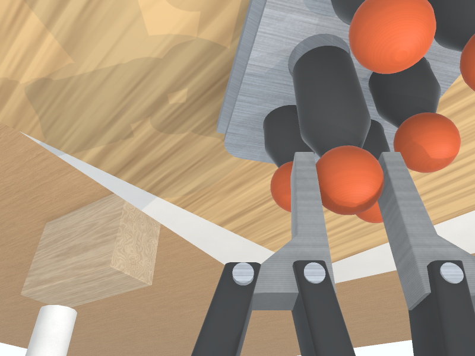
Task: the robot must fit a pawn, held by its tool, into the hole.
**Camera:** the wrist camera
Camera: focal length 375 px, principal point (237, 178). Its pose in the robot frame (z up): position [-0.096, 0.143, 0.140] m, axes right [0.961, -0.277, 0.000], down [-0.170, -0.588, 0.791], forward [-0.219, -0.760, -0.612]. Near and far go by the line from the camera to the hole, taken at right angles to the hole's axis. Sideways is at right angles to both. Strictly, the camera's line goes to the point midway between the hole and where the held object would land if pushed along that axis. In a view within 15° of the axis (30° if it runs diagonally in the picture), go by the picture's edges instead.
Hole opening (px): (318, 61)
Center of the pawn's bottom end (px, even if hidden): (322, 71)
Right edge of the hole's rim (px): (350, 52)
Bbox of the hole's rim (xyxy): [288, 33, 350, 86]
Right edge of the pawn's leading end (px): (351, 63)
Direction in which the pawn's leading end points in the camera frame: [0.00, -0.79, 0.61]

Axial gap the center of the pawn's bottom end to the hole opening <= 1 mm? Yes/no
No
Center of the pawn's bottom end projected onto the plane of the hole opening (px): (321, 66)
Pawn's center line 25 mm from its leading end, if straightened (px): (333, 119)

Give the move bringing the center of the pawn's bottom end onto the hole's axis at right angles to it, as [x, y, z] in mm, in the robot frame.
[-0.6, 2.1, 0.0]

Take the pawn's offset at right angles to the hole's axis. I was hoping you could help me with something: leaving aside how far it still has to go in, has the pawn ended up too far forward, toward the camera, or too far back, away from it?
back

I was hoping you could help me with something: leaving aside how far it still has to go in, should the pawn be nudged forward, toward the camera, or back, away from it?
forward

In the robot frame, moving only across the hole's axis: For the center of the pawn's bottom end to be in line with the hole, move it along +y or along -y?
+y

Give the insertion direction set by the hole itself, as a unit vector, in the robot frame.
[0.00, 0.00, -1.00]
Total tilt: 0 degrees
